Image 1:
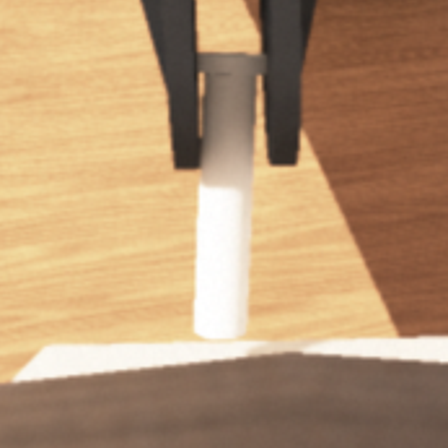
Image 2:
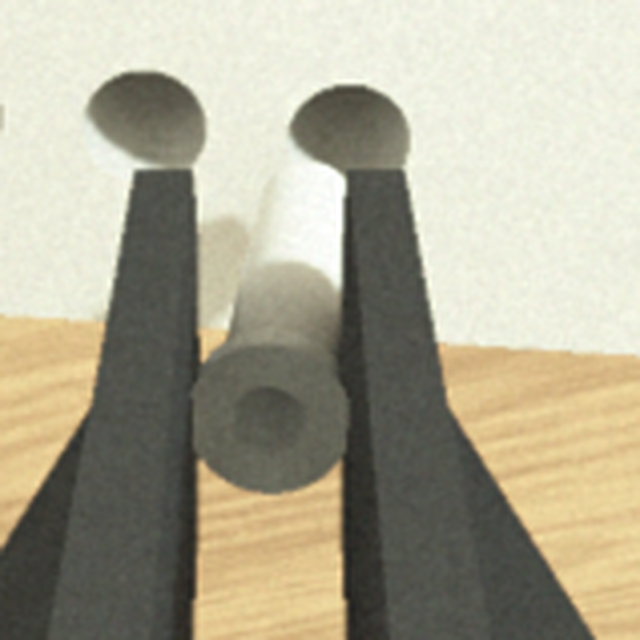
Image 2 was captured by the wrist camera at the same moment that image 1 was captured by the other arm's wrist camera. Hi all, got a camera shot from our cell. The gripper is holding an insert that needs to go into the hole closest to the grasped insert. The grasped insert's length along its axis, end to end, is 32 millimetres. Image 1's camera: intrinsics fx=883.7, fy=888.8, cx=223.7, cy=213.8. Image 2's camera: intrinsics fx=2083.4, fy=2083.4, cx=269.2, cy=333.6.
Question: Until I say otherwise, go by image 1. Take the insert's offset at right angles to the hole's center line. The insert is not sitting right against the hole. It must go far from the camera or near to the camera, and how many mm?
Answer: Near to the camera, by 2.5 mm.
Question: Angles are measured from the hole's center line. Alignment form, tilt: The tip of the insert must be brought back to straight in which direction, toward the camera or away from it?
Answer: The tip must be brought back 7° toward the camera.
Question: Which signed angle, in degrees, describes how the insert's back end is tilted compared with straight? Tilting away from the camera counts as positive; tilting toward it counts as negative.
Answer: -7°
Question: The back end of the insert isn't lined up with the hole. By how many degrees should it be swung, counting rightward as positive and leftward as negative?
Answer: -4°
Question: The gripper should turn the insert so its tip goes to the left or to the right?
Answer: So the tip goes to the right.
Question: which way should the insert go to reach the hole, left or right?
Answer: left
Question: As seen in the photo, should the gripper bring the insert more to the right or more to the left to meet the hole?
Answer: It should bring it more to the left.
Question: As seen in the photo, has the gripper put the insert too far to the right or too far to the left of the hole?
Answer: It has put it too far to the right.
